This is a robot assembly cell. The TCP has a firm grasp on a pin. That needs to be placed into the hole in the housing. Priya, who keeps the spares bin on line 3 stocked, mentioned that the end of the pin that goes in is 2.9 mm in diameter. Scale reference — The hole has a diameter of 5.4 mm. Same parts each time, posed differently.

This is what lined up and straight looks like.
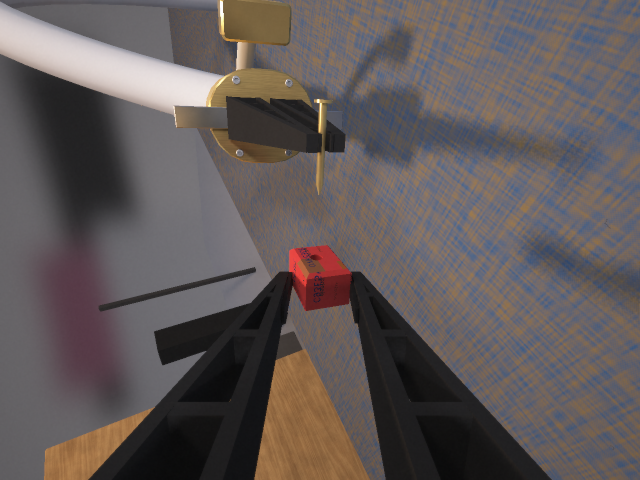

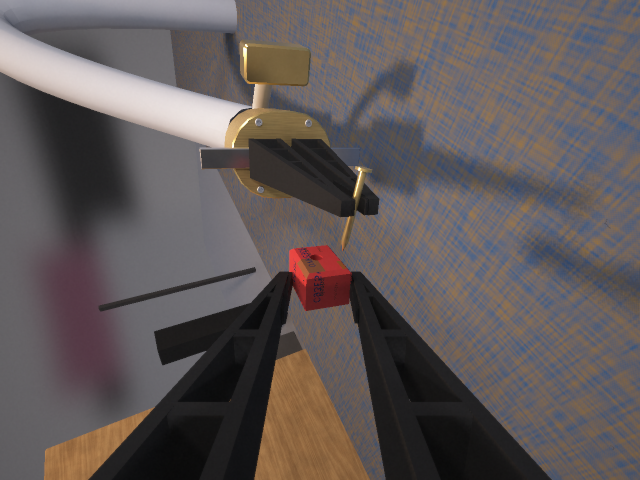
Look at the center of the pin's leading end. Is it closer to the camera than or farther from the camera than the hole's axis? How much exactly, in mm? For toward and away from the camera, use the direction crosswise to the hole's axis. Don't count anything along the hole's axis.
closer, 2.5 mm
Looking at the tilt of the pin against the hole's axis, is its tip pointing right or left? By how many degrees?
left, 9°
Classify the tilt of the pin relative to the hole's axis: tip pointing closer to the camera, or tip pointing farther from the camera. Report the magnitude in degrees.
closer, 4°
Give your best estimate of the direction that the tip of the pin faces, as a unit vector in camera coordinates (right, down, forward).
[-0.21, 0.92, 0.34]

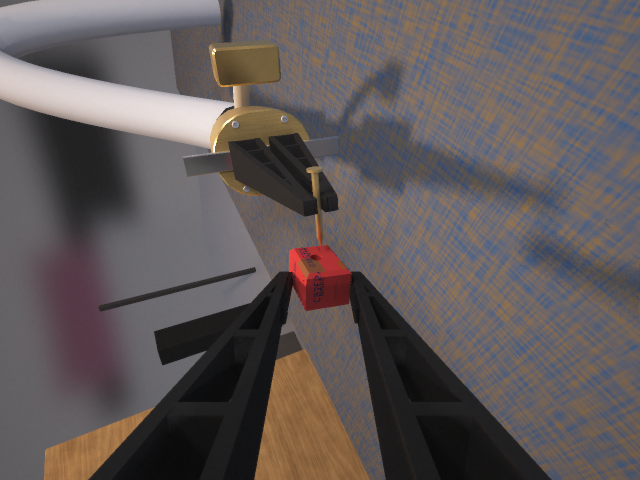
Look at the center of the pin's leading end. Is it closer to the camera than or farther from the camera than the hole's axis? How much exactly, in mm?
farther, 7.0 mm
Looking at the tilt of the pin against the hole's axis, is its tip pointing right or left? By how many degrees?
right, 7°
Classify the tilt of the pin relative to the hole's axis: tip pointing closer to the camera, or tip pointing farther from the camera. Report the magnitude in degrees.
farther, 3°
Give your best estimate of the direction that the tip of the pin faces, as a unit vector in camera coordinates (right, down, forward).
[0.08, 0.90, 0.43]

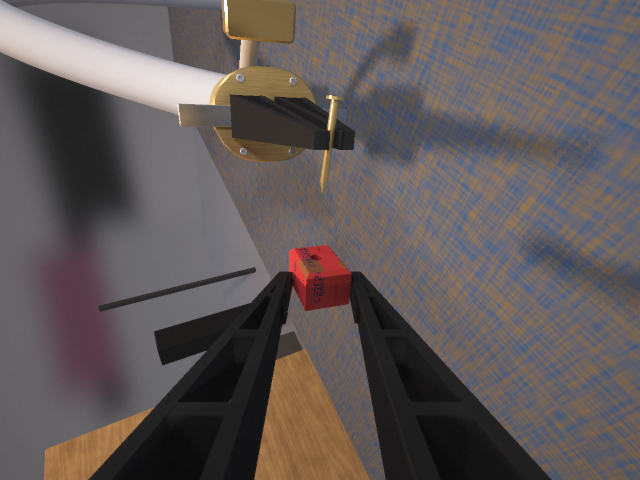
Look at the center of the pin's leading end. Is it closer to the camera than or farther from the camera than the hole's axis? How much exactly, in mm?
closer, 1.5 mm
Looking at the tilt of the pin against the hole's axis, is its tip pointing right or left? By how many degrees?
left, 5°
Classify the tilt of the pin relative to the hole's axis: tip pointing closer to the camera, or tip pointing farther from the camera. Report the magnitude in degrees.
closer, 1°
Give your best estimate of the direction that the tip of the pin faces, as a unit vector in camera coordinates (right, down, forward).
[-0.13, 0.92, 0.37]
